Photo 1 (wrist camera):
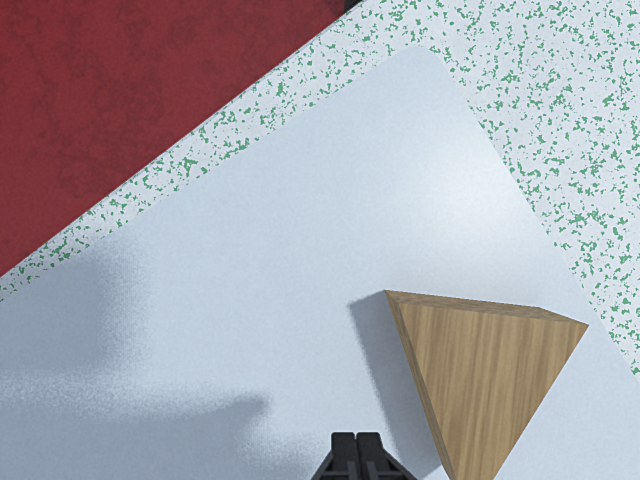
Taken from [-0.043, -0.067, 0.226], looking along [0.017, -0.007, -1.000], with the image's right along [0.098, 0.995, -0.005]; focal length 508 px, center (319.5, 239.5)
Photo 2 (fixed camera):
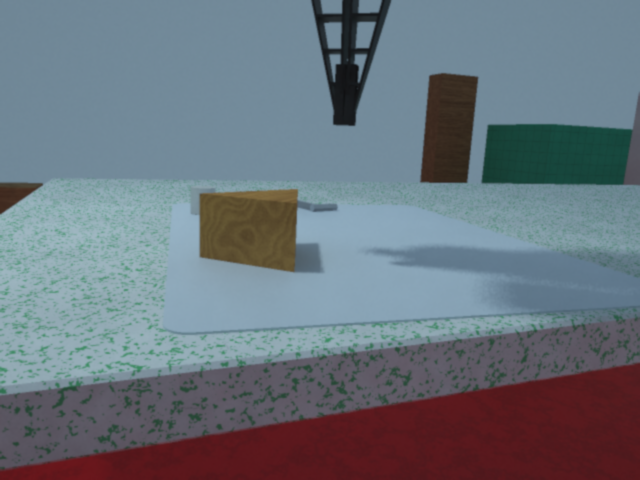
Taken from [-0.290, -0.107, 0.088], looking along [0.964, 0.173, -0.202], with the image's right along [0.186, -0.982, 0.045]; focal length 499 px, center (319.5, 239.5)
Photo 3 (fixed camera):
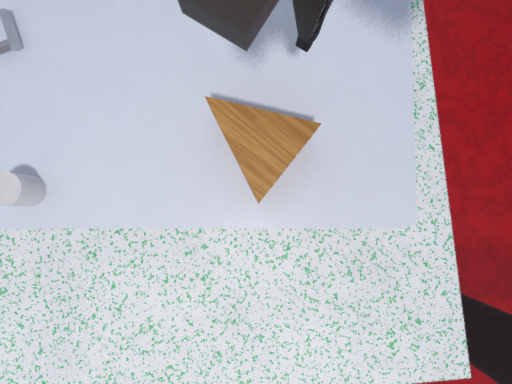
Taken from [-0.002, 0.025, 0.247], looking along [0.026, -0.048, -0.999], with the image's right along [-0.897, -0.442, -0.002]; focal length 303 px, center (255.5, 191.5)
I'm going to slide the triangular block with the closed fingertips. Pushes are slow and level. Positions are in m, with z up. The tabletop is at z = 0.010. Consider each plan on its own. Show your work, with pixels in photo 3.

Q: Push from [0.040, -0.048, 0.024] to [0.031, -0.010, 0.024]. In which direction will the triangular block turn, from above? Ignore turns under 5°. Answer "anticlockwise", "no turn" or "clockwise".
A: Center of mass: [261, 146]
Path: [249, 96] to [237, 146]
Looking along the push, its line passes 0.017 m right of the center of mass.
Pushing on the right turns it counterclockwise.
Answer: anticlockwise

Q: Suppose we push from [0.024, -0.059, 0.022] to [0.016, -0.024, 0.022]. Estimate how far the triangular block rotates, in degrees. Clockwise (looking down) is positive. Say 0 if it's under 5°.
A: Center of mass: [261, 146]
Path: [274, 93] to [263, 138]
The line of the push goes through the center of mass.
That leaves almost no lever to turn it.
Answer: 0
